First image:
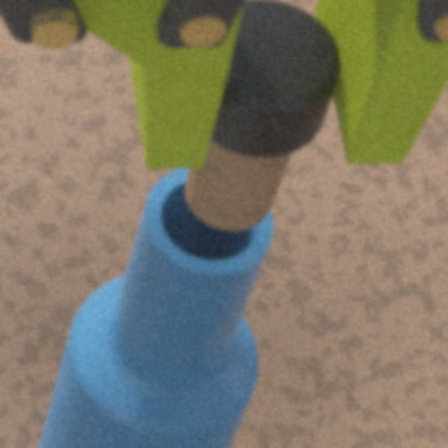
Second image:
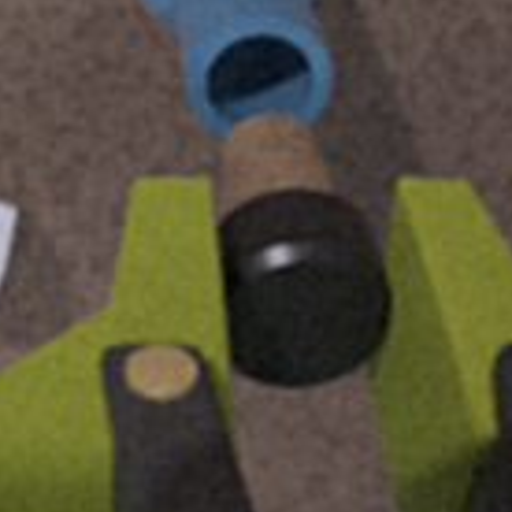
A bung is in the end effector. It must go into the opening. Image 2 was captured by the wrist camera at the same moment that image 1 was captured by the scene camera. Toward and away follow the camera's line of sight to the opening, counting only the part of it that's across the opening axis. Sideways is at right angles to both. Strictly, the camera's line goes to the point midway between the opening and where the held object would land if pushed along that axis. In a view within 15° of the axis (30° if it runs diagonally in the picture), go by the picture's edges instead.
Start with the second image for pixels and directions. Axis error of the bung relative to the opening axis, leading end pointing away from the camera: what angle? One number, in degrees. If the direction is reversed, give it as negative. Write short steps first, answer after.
If it were straight, the bung would be seen about 34° from end-on
It's seen about 32° from end-on
Its tail end leans 34 - 32 = 2° toward the camera, so its leading end points away from the camera
=> +2
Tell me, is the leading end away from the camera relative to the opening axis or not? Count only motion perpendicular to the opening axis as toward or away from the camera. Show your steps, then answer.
The second image: leading end at [270, 157], opening at [259, 82]
The first image: leading end at [228, 194], opening at [208, 219]
Let g be the gap along the axis, d the offset away from the second image's camera, and s the offset to the right in the second image
s ≈ -0.6 mm
In the second image it looks 7.8 mm out along the axis: 0.51 g + 0.86 d = 7.8
In the first image it looks 3.6 mm out along the axis: 0.57 g - 0.65 d + 0.5 s = 3.6
Solving: g = 10.3 mm, d = 3.0 mm
=> Yes
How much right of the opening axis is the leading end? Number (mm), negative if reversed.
-0.6
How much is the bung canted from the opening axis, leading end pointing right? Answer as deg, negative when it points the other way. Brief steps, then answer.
Leading end at [270, 157]
20 mm back along its center line: [292, 272]
If it were straight, that would be at [296, 278]
The difference has a component of 2.2 px left
At about 10.97 px/mm, that's 2.2 / 10.97 = 0.2 mm
Its tail end leans asin(0.2 / 20) = 1° that way, so its leading end points right
=> +1
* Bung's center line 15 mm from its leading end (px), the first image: [250, 118]
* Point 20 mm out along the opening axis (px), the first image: [239, 127]
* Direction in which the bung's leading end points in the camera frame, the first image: [-0.02, 0.57, 0.82]
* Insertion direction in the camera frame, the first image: [-0.04, 0.54, 0.84]
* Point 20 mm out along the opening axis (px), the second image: [283, 186]
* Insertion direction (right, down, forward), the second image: [-0.02, -0.62, 0.79]
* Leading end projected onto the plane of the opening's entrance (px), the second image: [259, 106]
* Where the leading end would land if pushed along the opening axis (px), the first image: [213, 240]
